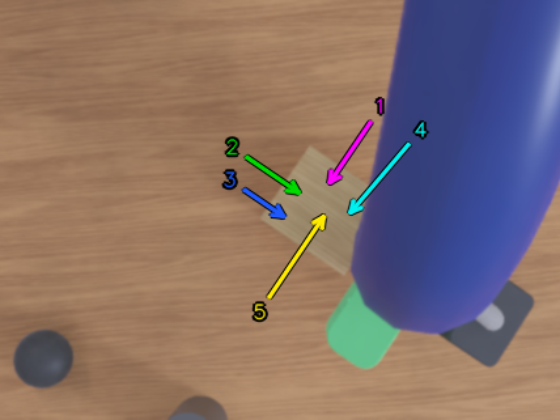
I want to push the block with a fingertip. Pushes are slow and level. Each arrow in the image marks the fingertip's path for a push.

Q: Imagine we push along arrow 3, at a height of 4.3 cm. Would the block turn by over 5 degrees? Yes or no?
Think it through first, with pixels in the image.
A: The push goes from (244, 189) to (283, 216).
In the image, it goes mostly right.
The center of mass is at (326, 211).
The push's line passes below the center of mass.
Pushing right, below the center of mass, turns it counterclockwise.
Answer: Yes
